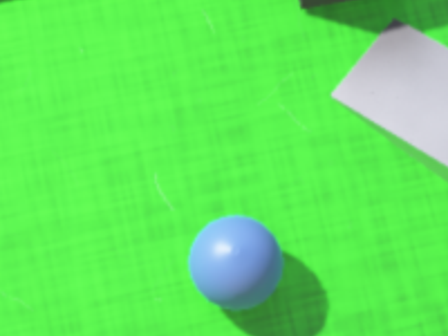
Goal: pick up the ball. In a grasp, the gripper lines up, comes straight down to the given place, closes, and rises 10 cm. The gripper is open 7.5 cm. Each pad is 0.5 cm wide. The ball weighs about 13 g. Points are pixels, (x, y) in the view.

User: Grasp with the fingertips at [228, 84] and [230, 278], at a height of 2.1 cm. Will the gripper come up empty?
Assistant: Yes
